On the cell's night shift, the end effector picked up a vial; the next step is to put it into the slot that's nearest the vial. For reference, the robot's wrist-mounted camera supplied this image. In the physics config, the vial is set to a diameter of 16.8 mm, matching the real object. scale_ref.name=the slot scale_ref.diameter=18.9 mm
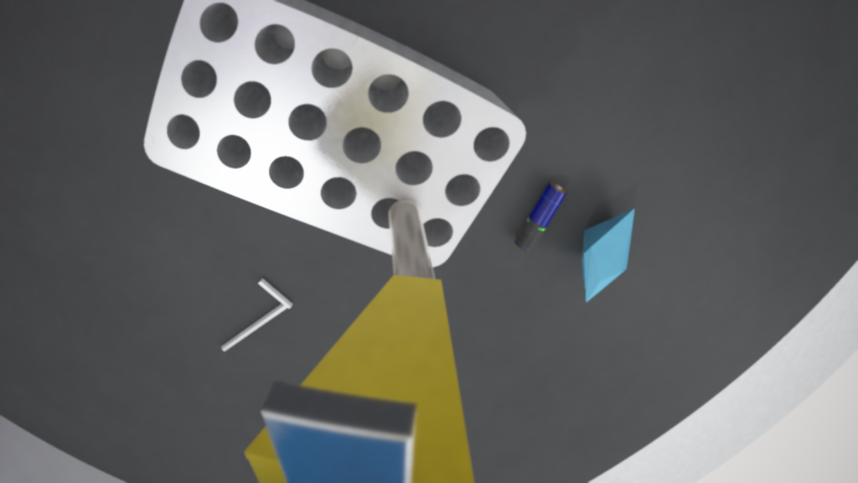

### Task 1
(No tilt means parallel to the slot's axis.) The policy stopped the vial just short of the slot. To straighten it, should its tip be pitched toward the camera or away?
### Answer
Its tip should be pitched toward the camera.
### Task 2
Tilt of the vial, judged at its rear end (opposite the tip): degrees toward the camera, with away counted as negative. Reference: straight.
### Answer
2.2°
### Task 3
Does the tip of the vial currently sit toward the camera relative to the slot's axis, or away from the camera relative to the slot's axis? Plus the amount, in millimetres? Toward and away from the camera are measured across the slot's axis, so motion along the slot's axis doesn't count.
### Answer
away, 0.5 mm
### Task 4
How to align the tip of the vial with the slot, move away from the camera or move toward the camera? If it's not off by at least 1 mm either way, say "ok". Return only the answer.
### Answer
ok
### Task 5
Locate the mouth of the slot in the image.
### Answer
[388, 213]
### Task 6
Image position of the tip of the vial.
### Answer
[404, 213]
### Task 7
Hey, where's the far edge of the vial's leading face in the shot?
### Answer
[405, 225]
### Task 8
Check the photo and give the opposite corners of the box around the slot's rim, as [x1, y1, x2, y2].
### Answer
[370, 197, 406, 229]
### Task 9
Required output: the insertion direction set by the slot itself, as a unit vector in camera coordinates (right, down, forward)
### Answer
[-0.11, -0.55, 0.83]
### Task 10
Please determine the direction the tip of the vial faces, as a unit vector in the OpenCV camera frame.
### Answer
[-0.11, -0.52, 0.85]
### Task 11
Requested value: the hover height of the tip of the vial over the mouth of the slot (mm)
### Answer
0.4 mm
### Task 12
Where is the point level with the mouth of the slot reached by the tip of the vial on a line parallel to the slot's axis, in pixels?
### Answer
[404, 212]
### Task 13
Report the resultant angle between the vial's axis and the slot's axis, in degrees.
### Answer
2.2 deg
